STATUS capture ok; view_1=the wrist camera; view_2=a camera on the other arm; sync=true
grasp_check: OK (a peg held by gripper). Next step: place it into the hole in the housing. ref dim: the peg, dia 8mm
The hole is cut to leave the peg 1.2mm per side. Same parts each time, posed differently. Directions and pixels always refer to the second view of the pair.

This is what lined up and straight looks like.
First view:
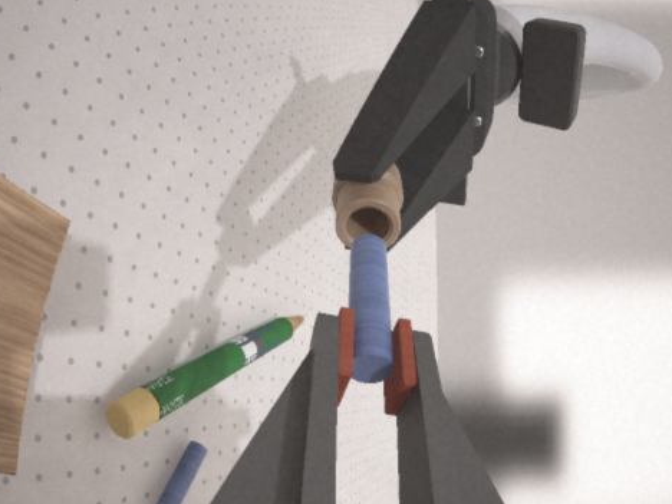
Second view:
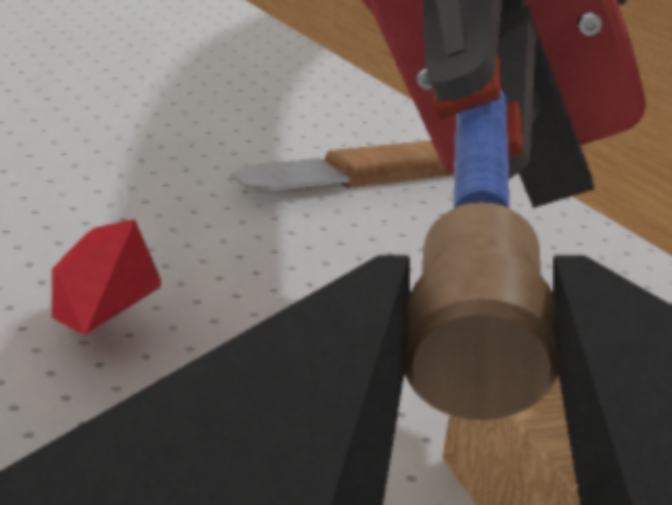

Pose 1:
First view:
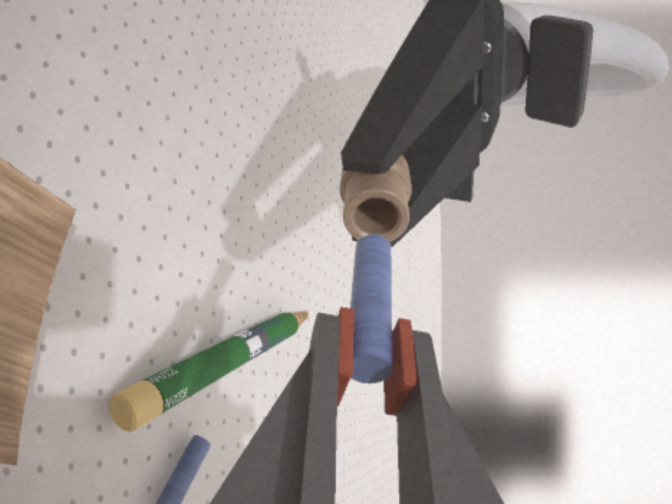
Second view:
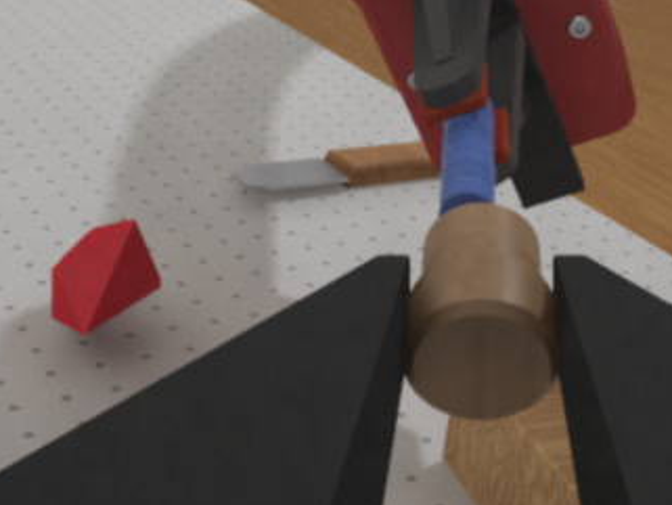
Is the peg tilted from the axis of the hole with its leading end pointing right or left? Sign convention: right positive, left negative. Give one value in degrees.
0.0

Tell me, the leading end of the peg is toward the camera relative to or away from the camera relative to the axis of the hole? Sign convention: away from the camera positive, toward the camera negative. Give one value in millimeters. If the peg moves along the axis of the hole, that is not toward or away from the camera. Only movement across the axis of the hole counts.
1

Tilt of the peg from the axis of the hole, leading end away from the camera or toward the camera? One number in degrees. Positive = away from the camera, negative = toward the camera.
-1.7

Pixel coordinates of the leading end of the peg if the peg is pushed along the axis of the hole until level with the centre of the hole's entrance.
(466, 255)
